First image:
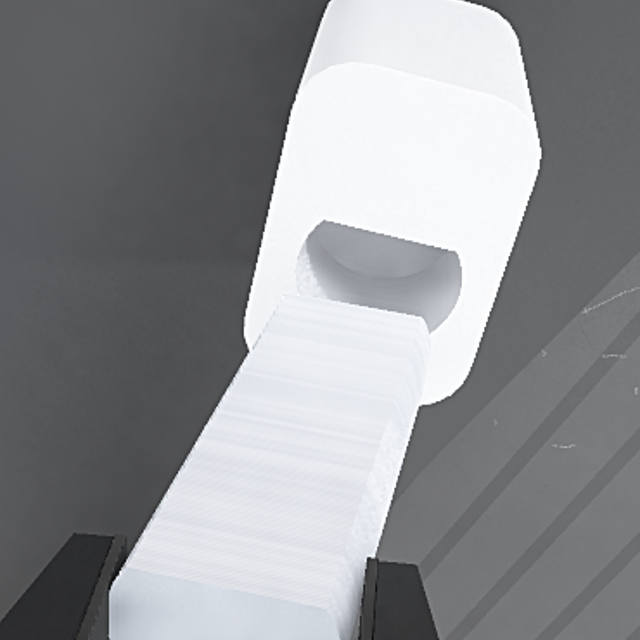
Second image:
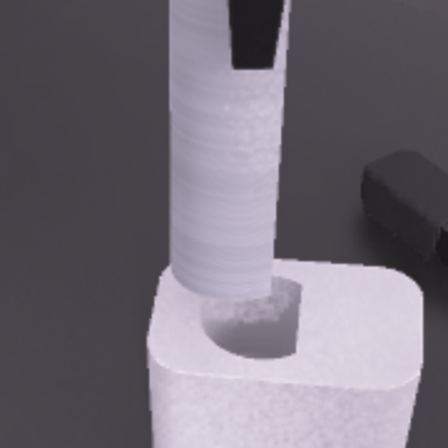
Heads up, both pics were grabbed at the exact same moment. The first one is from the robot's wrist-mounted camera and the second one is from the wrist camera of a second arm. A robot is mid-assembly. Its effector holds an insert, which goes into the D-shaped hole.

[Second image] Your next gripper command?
Tilt the insert's rear end 9° closer to the camera, pivoting on its tip. Turn it 8° clockwise, as seen from its rear end. Shift the insert 8 mm right and 3 mm closer to the camera. Then push it straight in.
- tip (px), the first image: x=349, y=345
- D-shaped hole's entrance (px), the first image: x=378, y=277
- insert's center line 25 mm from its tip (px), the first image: x=314, y=427
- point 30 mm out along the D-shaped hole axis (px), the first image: x=369, y=371
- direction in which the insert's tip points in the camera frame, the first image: [0.15, -0.41, 0.90]
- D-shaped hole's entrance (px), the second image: x=262, y=315
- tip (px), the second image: x=232, y=267
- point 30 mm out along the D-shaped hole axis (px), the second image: x=267, y=214
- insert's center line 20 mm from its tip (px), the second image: x=235, y=189
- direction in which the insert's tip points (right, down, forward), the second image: [-0.02, 0.72, 0.69]
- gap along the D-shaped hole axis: 12 mm
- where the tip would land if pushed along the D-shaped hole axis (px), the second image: x=231, y=305
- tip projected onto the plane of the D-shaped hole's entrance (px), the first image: x=354, y=310
